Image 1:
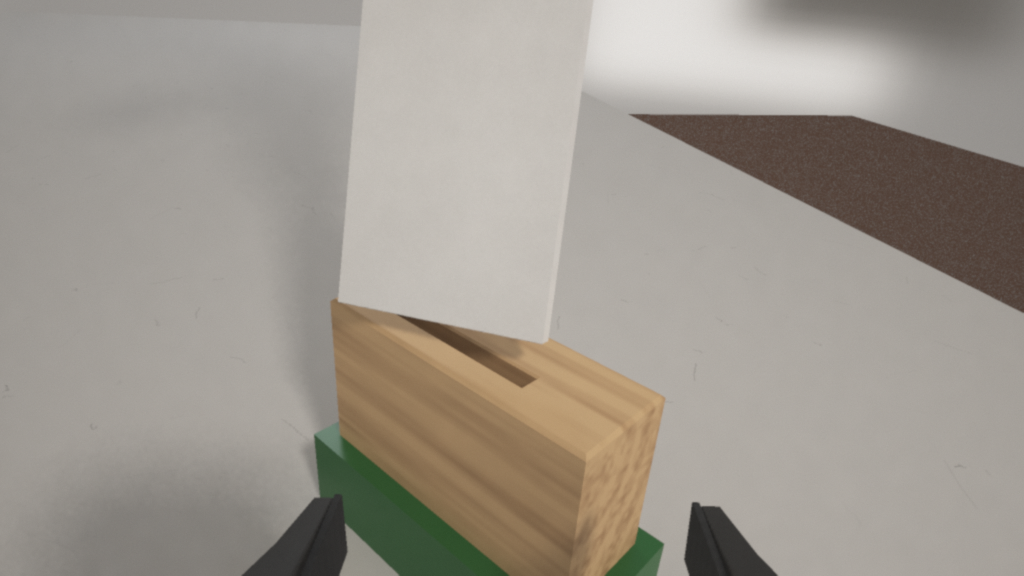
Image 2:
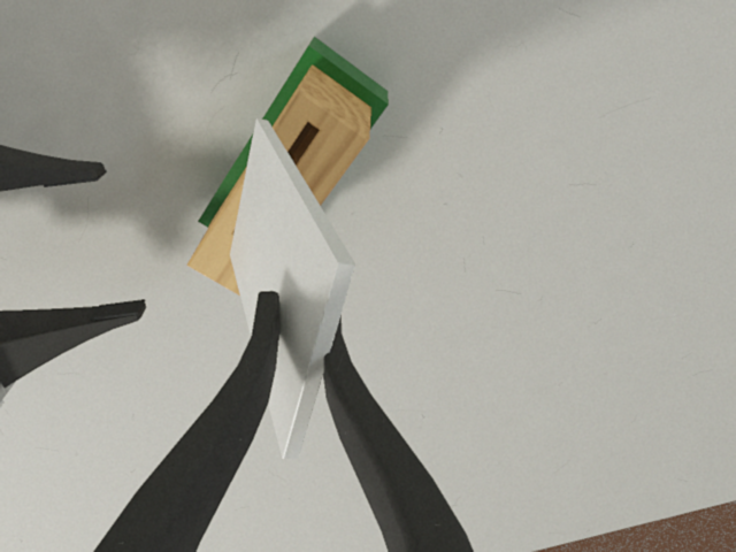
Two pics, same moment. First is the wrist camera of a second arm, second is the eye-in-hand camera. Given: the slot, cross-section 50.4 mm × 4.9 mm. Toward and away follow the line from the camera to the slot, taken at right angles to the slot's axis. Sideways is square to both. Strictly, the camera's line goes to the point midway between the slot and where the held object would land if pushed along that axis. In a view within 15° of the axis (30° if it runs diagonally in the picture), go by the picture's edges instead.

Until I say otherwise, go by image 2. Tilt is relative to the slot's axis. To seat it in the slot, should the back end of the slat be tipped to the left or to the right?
left
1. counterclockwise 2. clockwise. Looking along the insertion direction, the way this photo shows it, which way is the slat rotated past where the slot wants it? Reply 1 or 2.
1
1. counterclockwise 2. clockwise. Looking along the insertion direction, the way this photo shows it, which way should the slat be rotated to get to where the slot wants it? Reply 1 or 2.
2
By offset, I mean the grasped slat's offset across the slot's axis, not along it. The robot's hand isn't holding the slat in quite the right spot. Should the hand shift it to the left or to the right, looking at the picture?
It should shift it to the right.
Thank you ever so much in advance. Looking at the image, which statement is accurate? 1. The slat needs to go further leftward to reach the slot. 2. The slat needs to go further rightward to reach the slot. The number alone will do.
2
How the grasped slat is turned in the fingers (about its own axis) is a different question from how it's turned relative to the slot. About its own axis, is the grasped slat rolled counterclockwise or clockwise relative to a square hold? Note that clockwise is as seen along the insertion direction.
Clockwise
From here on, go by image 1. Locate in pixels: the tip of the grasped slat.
x=437, y=321
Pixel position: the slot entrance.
x=447, y=334
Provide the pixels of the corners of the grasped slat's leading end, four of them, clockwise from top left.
x=337, y=302, x=347, y=300, x=548, y=341, x=542, y=344
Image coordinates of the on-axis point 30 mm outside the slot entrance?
x=450, y=212
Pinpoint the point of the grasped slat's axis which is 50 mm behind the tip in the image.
x=463, y=82
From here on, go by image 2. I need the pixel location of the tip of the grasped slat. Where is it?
x=247, y=190
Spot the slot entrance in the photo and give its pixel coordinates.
x=274, y=184
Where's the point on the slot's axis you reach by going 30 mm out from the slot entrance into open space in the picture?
x=259, y=219
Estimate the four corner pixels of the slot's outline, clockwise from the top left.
x=307, y=121, x=319, y=130, x=244, y=240, x=232, y=233
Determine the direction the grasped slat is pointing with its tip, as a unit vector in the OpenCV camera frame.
[-0.31, -0.49, 0.82]
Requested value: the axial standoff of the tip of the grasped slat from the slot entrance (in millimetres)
7.9 mm
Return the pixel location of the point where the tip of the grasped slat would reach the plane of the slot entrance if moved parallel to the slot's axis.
x=252, y=182
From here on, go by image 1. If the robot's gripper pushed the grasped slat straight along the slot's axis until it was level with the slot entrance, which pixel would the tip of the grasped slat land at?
x=437, y=351
